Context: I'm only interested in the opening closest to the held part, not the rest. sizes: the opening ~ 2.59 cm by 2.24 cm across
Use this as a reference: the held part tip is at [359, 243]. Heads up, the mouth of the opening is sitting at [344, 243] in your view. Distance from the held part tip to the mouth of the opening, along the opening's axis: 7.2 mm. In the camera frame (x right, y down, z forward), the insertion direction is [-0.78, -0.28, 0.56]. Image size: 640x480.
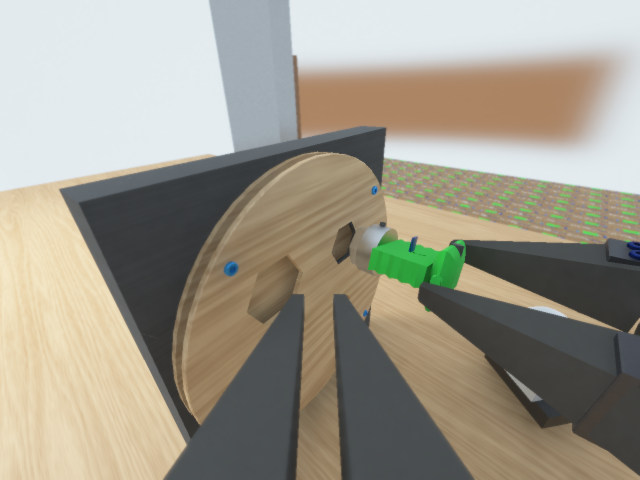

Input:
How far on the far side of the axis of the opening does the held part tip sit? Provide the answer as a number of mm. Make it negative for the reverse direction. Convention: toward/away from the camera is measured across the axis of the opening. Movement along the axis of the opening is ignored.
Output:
4.0
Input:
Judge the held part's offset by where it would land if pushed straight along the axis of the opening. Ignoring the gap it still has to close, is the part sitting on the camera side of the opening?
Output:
No
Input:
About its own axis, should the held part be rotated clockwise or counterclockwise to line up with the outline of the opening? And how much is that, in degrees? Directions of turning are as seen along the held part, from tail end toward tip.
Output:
counterclockwise, 16°
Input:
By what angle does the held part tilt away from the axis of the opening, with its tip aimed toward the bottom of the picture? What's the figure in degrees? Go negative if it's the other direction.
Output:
0
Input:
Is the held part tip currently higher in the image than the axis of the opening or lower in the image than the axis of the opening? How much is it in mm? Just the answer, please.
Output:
higher, 2.3 mm
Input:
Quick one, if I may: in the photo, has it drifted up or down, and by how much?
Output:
Up, 2.3 mm
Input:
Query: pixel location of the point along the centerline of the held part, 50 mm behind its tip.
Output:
[444, 272]
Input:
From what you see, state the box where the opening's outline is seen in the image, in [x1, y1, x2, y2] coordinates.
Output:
[333, 223, 355, 262]
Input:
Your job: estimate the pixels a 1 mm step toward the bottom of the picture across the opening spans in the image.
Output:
1.6
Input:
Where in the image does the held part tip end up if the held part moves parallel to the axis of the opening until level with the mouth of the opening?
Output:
[349, 240]
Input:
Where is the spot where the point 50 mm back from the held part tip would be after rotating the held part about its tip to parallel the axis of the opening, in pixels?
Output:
[444, 272]
